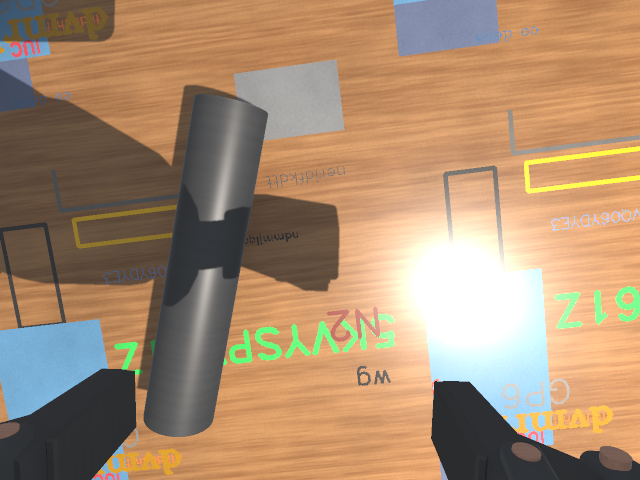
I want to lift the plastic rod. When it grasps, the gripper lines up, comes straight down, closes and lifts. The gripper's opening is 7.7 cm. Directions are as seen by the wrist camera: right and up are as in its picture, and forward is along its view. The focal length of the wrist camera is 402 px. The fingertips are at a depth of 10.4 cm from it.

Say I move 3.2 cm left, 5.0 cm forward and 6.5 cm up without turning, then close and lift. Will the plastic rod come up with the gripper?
No
